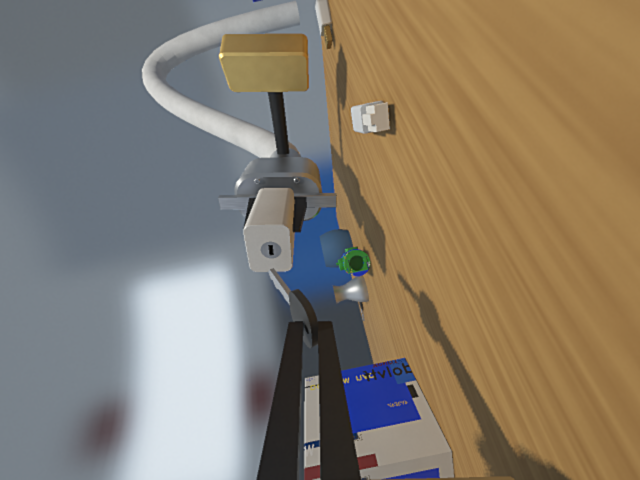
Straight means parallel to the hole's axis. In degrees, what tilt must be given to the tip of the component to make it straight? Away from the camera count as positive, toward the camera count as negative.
-14.6°

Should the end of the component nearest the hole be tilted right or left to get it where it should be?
right

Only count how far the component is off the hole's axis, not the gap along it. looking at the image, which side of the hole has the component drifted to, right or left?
right

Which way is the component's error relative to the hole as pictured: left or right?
Right

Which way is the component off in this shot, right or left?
It's off to the right.

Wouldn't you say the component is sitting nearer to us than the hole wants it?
Yes
